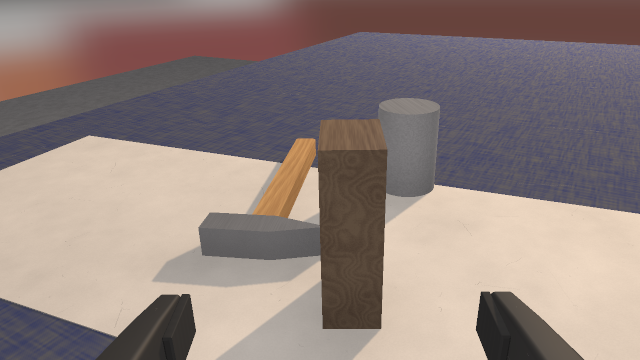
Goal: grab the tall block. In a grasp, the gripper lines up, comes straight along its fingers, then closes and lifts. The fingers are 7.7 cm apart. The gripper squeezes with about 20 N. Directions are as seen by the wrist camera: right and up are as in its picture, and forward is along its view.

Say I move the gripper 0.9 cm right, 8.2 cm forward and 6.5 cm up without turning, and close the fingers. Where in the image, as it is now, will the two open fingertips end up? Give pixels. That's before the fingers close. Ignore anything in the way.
[261, 115] and [436, 112]

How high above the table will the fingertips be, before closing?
11.0 cm

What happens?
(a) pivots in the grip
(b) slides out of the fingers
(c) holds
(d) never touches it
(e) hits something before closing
d
